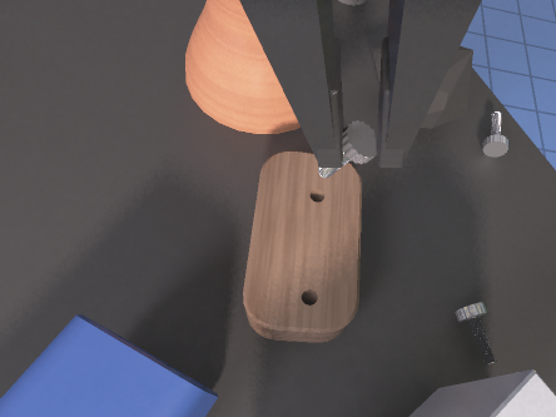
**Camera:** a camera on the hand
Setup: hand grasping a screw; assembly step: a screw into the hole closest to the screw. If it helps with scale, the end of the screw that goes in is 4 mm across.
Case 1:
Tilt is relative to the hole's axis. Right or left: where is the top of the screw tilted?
right

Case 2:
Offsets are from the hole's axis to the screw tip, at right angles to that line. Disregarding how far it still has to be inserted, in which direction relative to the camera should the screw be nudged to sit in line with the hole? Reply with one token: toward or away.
away
